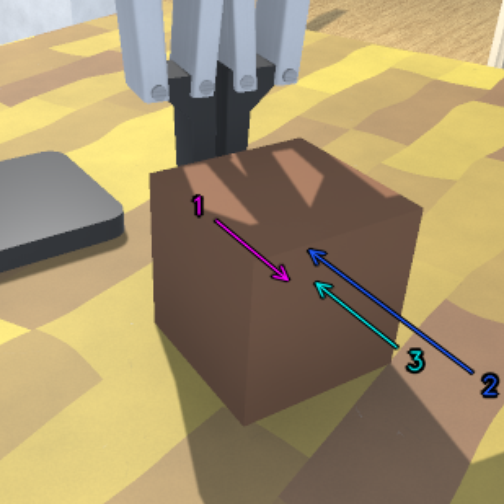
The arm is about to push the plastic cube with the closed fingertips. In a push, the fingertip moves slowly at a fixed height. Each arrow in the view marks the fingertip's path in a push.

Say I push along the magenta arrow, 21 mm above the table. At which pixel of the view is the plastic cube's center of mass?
(274, 271)

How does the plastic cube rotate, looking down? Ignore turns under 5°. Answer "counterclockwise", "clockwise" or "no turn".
clockwise
